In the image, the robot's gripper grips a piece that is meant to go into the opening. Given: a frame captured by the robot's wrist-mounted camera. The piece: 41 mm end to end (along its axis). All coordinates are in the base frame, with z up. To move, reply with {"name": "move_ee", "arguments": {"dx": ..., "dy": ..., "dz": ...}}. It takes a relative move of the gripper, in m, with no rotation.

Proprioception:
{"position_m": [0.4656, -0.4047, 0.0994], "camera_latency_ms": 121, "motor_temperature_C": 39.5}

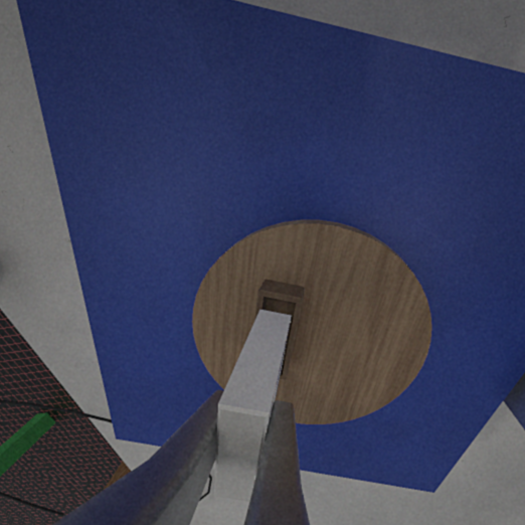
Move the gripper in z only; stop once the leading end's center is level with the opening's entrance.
{"name": "move_ee", "arguments": {"dx": 0.0000, "dy": 0.0000, "dz": -0.0085}}
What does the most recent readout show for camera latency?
121 ms
